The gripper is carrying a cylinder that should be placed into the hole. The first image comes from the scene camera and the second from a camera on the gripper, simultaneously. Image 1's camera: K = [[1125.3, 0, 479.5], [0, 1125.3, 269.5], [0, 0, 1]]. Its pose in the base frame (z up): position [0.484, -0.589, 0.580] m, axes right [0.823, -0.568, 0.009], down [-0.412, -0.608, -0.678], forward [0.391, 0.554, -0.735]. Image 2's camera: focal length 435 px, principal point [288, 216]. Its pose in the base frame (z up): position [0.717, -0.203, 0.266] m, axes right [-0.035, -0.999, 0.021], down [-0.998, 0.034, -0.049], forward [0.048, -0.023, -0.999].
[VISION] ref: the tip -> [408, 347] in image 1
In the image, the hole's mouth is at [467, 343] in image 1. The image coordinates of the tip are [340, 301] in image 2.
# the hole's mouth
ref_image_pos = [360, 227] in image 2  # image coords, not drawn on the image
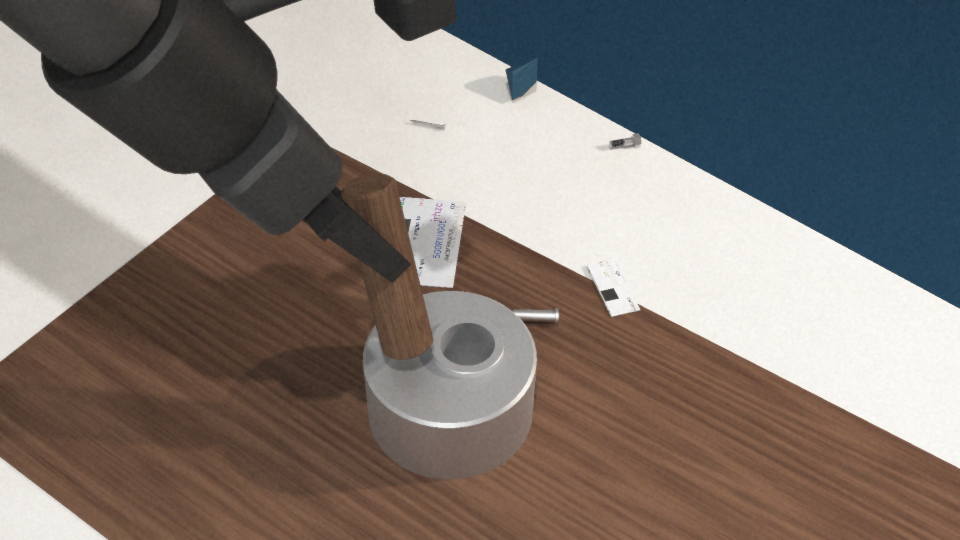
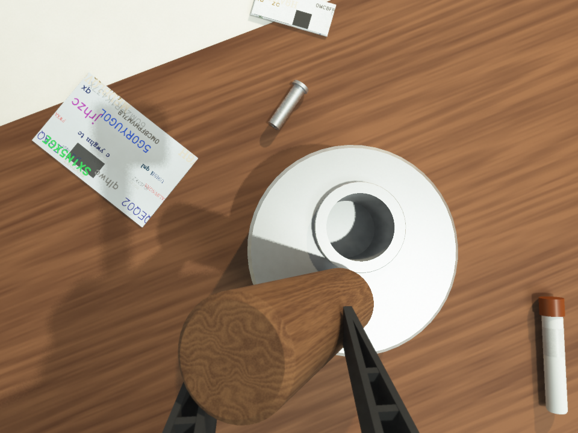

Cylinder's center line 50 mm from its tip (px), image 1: [389, 272]
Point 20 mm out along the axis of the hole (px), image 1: [467, 322]
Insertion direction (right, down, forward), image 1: [-0.01, 0.68, 0.73]
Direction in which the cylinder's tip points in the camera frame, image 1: [0.18, 0.87, 0.47]
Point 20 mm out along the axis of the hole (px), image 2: [369, 225]
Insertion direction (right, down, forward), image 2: [-0.02, 0.05, 1.00]
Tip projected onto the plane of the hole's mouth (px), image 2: [338, 298]
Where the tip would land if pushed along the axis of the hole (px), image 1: [408, 355]
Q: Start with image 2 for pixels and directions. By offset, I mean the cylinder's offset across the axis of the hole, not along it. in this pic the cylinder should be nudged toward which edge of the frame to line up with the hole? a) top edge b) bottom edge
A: a
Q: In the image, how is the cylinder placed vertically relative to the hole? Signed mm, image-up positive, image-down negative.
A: -33.8 mm
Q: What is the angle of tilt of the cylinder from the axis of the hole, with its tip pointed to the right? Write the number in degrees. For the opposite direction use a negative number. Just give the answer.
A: 22
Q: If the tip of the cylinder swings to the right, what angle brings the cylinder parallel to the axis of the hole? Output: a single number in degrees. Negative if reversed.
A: -22
